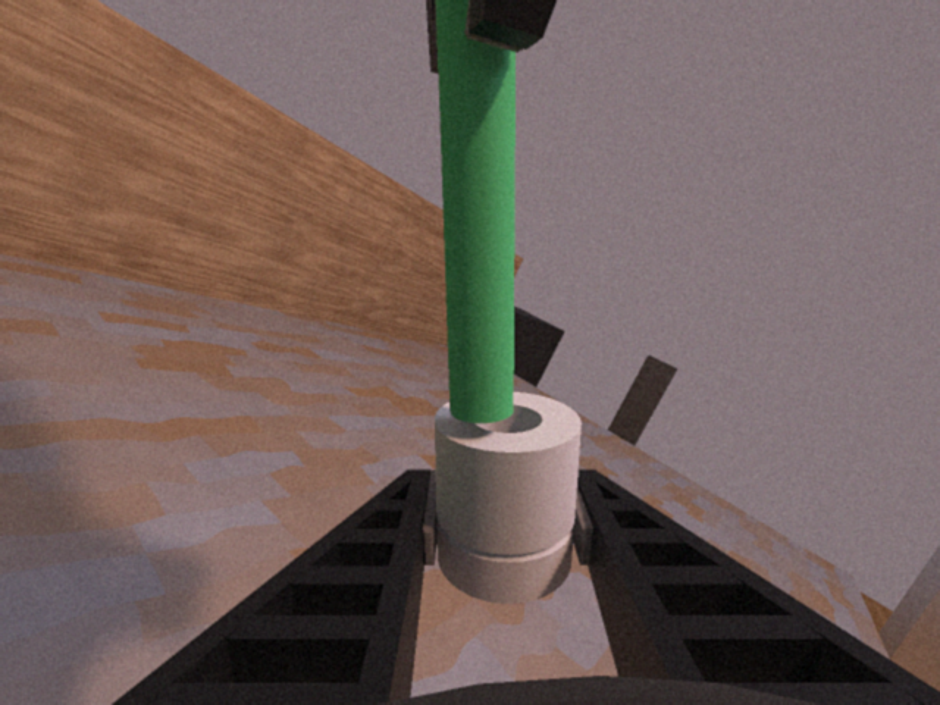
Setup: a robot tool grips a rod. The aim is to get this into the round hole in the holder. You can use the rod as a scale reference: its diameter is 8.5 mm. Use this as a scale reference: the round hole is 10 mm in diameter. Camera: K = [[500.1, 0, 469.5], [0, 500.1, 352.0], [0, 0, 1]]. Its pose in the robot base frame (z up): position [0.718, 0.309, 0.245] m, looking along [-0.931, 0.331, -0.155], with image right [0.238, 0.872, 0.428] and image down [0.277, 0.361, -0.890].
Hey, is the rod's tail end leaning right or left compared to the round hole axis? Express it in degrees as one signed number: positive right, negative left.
-1.1
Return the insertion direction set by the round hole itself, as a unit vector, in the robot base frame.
[0.00, 0.44, -0.90]
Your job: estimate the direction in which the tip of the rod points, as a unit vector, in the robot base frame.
[-0.01, 0.46, -0.89]
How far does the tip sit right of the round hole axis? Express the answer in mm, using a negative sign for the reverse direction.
-3.5
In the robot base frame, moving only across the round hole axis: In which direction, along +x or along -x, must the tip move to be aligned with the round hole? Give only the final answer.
-x
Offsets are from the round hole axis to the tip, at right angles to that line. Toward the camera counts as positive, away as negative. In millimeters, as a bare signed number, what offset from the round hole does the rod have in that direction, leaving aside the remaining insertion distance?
3.9
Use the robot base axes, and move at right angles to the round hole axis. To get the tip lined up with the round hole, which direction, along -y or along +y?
+y
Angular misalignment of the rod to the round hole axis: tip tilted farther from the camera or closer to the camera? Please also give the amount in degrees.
farther, 0.7°
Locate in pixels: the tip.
[481, 409]
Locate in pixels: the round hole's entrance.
[507, 417]
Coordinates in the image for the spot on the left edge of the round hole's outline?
[472, 416]
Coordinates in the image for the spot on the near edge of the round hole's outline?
[507, 433]
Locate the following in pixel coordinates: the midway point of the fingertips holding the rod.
[478, 57]
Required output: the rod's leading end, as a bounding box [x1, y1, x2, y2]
[449, 397, 513, 423]
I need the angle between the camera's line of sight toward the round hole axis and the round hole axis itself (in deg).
66.1°
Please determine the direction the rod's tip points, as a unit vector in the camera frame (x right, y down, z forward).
[0.02, 0.96, 0.30]
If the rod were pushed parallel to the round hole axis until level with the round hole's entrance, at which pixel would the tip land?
[481, 428]
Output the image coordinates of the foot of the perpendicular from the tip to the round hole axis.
[507, 399]
